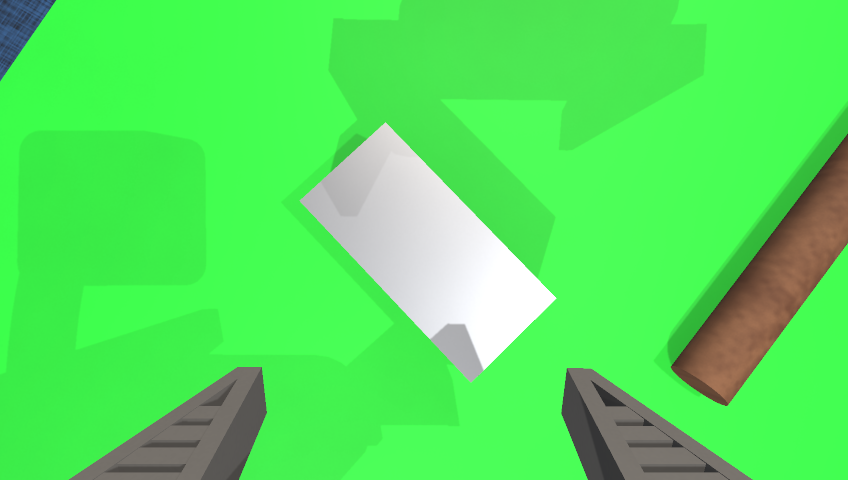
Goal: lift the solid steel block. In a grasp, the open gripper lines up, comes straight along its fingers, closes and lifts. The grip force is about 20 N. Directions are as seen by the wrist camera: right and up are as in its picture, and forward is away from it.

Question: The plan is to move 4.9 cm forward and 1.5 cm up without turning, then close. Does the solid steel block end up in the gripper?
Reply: No.

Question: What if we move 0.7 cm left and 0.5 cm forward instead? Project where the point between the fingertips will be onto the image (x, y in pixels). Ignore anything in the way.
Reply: [382, 384]

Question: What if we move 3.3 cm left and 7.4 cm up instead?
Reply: [256, 40]

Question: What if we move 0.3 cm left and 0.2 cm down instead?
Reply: [400, 398]
